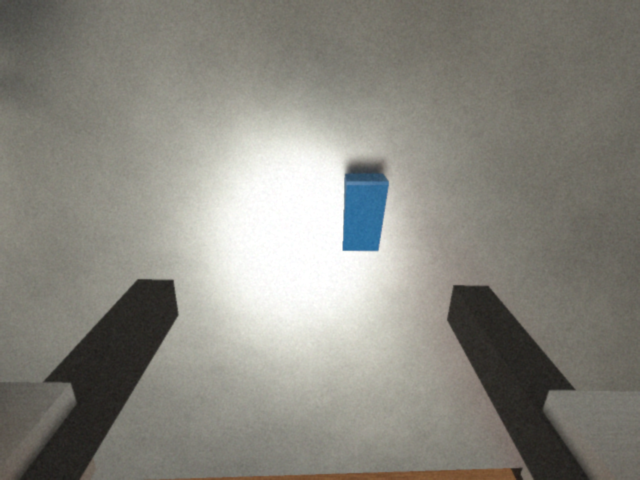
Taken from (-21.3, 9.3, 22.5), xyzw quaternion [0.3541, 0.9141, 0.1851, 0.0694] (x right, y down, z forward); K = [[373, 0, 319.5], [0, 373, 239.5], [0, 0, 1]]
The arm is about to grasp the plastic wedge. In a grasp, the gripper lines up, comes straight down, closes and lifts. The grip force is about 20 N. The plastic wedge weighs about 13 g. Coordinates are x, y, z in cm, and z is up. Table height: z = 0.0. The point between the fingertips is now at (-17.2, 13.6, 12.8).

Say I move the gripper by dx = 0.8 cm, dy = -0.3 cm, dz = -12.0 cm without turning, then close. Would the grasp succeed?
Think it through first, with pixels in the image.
Open fingertips: (234, 196) and (370, 199)
Their height above the table: 0.9 cm
Way in: a finger hits the plastic wedge at (374, 194).
Answer: No
